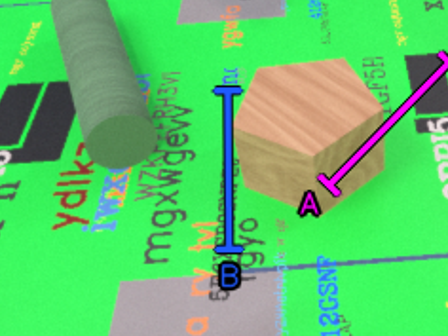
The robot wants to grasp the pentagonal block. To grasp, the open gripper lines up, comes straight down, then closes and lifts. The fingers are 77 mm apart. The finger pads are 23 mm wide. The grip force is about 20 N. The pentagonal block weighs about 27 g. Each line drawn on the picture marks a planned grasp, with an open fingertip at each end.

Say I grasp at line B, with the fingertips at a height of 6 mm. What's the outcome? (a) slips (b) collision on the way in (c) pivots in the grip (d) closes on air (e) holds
a
